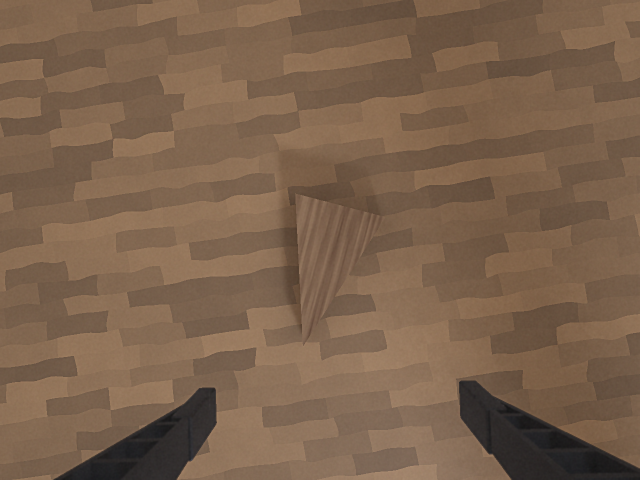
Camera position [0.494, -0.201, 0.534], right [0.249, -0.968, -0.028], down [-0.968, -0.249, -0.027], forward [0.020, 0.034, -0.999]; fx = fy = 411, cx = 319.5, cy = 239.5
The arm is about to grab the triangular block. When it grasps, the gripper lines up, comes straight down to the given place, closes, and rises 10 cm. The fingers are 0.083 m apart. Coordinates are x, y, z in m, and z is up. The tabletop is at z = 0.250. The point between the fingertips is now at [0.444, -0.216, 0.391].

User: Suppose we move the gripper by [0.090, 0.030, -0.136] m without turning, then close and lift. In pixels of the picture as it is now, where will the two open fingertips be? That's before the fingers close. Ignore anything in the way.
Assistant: [264, 190] and [386, 185]

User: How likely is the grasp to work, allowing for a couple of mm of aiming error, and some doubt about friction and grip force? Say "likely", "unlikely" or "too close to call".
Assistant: too close to call
